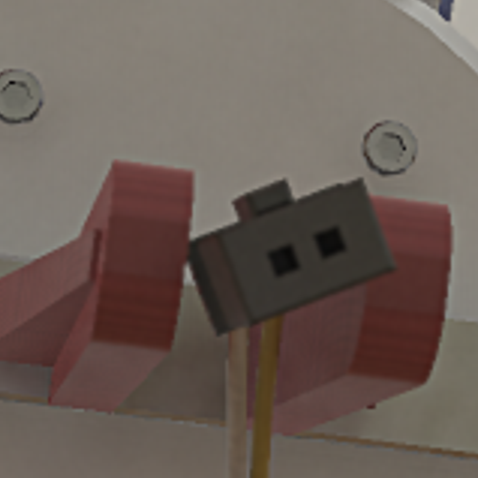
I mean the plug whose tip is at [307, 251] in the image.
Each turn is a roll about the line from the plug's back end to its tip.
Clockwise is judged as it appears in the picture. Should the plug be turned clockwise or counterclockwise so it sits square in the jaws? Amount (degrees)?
28.5° clockwise

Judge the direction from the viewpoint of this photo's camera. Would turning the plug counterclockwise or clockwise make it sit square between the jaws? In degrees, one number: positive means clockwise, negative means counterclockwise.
28.5

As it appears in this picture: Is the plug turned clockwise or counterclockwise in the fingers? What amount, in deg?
28.5° counterclockwise

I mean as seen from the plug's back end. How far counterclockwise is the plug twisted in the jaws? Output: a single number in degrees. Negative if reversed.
-28.5
